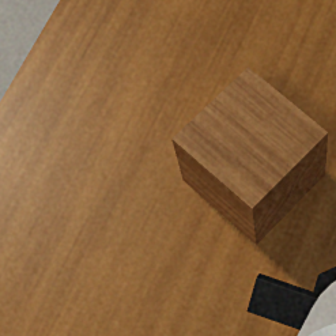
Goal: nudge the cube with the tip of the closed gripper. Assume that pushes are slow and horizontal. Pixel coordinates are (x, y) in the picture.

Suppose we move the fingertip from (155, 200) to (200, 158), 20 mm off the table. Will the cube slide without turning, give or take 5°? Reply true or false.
false
